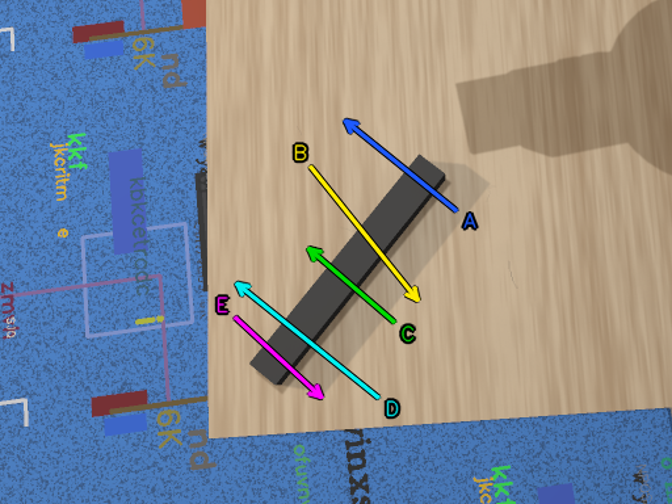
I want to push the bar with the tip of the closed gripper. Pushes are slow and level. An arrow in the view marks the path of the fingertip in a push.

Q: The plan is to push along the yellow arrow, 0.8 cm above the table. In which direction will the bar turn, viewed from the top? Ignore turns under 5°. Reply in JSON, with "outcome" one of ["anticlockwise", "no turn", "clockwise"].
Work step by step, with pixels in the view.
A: The push goes from (311, 167) to (417, 299).
In the view, it goes mostly down.
The center of mass is at (350, 268).
The push's line passes right of the center of mass.
Pushing down, right of the center of mass, turns it clockwise.
Answer: {"outcome": "clockwise"}
